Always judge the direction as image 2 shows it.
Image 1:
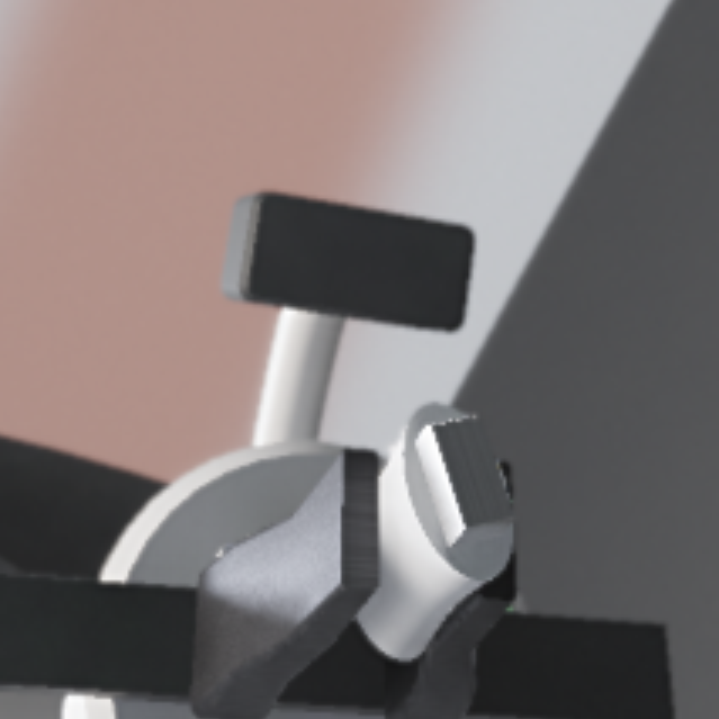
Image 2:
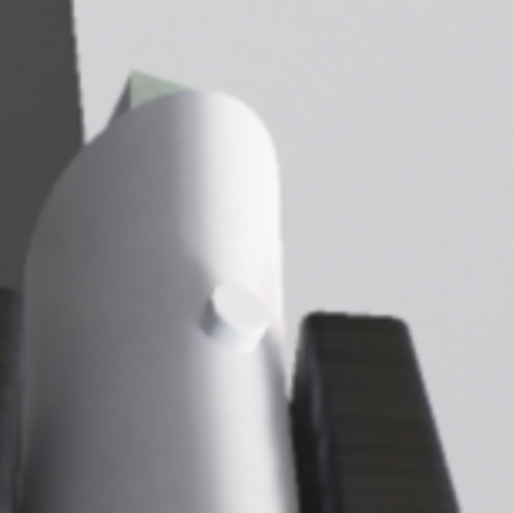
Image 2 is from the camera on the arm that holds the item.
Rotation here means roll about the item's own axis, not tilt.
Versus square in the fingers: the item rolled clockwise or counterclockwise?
Clockwise
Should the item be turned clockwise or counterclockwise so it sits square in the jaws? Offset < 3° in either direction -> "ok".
Counterclockwise
